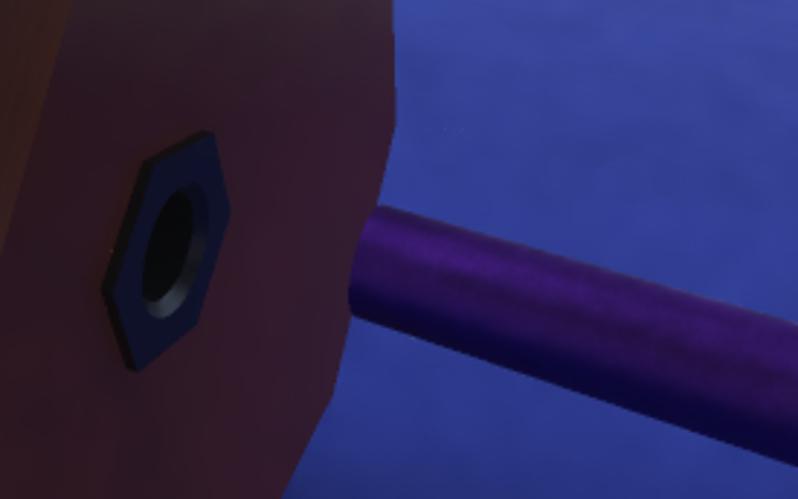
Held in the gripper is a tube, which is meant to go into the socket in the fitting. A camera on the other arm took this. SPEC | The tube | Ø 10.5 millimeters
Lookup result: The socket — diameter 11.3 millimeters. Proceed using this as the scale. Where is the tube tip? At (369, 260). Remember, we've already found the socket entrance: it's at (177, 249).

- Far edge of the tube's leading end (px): (383, 265)
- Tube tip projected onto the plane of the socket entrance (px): (186, 205)
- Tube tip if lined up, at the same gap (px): (360, 308)
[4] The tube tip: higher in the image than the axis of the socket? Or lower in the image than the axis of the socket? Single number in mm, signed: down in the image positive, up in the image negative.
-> -4.4
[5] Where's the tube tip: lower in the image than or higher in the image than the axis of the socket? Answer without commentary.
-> Higher
